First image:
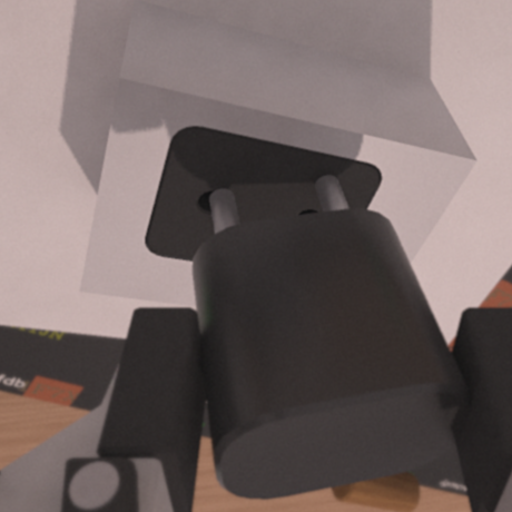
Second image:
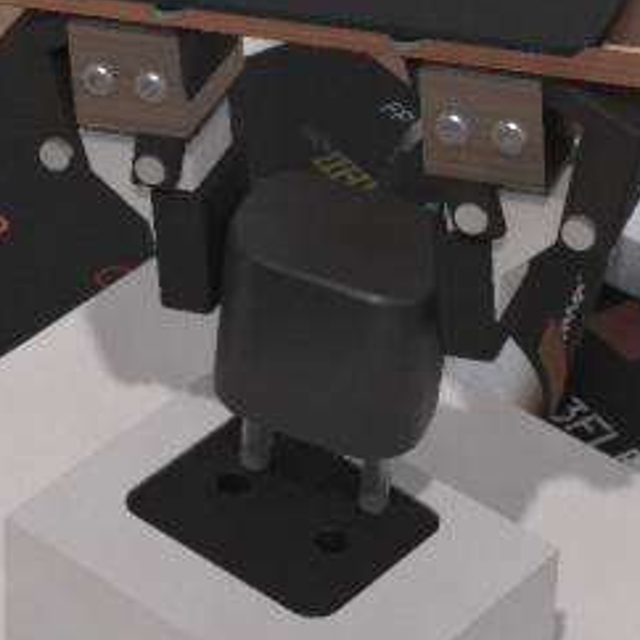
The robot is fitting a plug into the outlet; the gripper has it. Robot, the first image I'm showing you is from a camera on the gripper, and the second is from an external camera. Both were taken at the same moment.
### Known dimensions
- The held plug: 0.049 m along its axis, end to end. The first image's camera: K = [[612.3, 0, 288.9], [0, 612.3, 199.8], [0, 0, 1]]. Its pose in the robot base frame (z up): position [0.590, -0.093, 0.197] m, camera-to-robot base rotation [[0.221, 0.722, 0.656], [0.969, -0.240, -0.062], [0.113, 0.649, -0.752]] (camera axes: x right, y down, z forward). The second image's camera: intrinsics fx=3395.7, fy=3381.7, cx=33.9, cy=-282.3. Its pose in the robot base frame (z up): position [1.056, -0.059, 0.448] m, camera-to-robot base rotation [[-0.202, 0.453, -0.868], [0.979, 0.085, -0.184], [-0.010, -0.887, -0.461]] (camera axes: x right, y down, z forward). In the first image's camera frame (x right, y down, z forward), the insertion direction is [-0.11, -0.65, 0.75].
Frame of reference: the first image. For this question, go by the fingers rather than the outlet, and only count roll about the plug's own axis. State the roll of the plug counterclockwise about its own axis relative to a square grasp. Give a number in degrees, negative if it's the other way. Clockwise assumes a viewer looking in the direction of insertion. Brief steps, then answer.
Across its tip, its midline runs from (209, 197) to (337, 181)
Square in the fingers, that would run from (209, 197) to (337, 180)
So it's rolled about 0°
Answer: 0
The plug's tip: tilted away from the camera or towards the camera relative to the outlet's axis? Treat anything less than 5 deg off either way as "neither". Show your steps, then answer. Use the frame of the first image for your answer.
If it were straight, the plug would be seen about 40° from end-on
It's seen about 43° from end-on
Its rear end leans 43 - 40 = 3° away from the camera, so its tip points towards the camera
Answer: neither
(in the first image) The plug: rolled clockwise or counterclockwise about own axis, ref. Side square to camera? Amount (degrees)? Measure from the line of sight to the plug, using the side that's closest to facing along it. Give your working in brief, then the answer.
Across its tip, its midline runs from (209, 197) to (337, 181)
Square to the camera, that would run from (212, 206) to (336, 172)
So it's rolled about 11° clockwise
Answer: clockwise, 11 deg
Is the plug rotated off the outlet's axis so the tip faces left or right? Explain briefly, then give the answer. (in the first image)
Tip at (274, 189)
30 mm back along its center line: (312, 325)
If it were straight, that would be at (294, 322)
The difference has a component of 17.5 px right
At about 6.97 px/mm, that's 17.5 / 6.97 = 2.5 mm
Its rear end leans asin(2.5 / 30) = 5° that way, so its tip points left
Answer: left
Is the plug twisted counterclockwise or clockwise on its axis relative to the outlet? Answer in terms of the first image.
counterclockwise
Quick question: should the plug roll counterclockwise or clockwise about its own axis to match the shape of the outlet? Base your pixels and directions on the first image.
clockwise
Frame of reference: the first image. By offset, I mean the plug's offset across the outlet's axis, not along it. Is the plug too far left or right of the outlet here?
right
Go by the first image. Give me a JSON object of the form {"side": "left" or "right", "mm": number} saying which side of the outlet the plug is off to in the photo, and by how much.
{"side": "right", "mm": 2.9}
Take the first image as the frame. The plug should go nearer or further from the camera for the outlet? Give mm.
Further, 6.0 mm.
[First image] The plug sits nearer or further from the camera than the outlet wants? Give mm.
Nearer, 6.0 mm.
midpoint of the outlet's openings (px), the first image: (261, 211)
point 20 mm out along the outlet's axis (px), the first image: (271, 293)
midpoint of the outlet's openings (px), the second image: (282, 510)
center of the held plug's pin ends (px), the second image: (312, 483)
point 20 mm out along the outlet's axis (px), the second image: (285, 403)
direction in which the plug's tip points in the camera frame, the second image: [-0.05, 0.85, 0.52]
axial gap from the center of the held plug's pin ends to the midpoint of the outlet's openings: 1.1 mm
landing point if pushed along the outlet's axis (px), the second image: (312, 489)
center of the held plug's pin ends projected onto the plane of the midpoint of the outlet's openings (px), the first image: (273, 185)
